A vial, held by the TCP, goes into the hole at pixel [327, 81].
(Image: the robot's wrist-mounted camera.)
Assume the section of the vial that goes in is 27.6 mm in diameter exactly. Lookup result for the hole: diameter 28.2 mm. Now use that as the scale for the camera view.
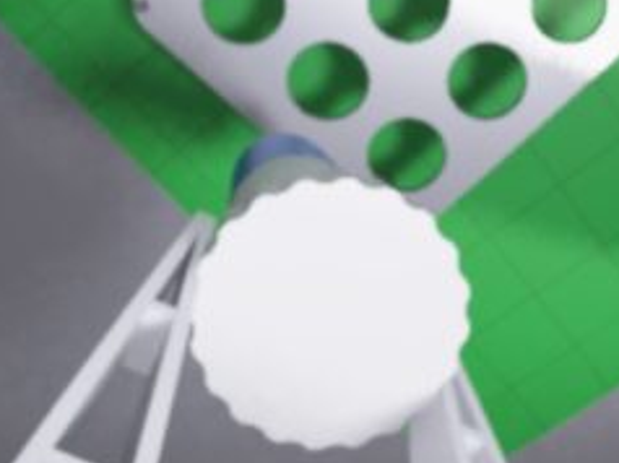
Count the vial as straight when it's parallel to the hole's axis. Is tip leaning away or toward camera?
away

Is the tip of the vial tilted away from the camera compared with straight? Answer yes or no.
yes

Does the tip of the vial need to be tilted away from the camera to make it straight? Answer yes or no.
no

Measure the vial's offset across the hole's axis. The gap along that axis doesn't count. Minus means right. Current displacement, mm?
11.3 mm

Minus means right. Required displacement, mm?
-11.3 mm

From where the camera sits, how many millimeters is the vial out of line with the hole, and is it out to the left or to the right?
11.3 mm, to the left

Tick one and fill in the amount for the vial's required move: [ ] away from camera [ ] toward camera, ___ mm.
Toward camera, 9.4 mm

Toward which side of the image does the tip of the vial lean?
Left

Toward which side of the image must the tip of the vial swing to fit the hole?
Right
